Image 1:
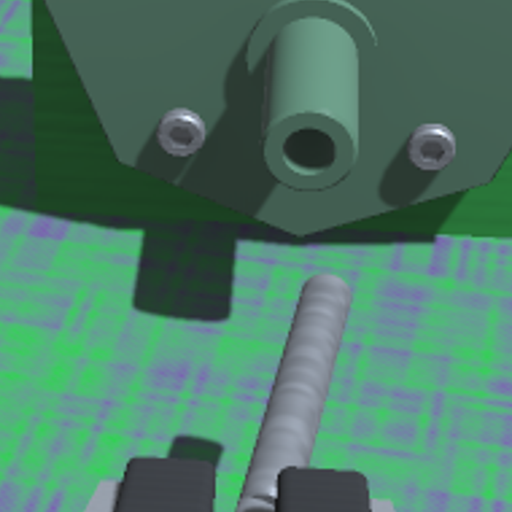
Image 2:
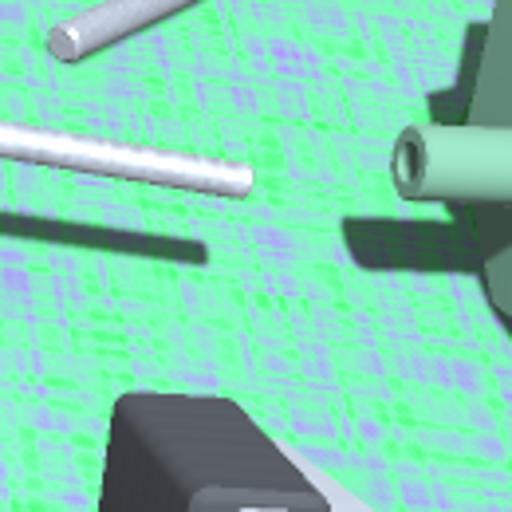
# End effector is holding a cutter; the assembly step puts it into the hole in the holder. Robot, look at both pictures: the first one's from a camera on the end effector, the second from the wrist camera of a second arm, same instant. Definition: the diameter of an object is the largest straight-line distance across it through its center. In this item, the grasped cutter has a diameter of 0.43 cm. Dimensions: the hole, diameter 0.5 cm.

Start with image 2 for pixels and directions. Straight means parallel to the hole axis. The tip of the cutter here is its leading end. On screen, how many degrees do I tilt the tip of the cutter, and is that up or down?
7°, up

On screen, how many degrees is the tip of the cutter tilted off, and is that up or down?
7°, down

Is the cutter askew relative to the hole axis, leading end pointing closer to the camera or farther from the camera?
Closer

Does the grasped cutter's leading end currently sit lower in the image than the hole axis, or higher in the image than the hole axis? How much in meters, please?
Lower, 0.003 m
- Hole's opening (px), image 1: (309, 151)
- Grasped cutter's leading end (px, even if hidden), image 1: (327, 293)
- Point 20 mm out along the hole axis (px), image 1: (304, 272)
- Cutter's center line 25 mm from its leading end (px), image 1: (279, 464)
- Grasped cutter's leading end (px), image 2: (247, 182)
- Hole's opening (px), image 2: (408, 162)
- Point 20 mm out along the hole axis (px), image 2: (244, 155)
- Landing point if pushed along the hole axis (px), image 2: (406, 189)
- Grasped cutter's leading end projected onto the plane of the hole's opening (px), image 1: (329, 175)

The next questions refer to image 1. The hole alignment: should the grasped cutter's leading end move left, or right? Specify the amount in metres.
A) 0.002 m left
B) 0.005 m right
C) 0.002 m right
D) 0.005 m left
A
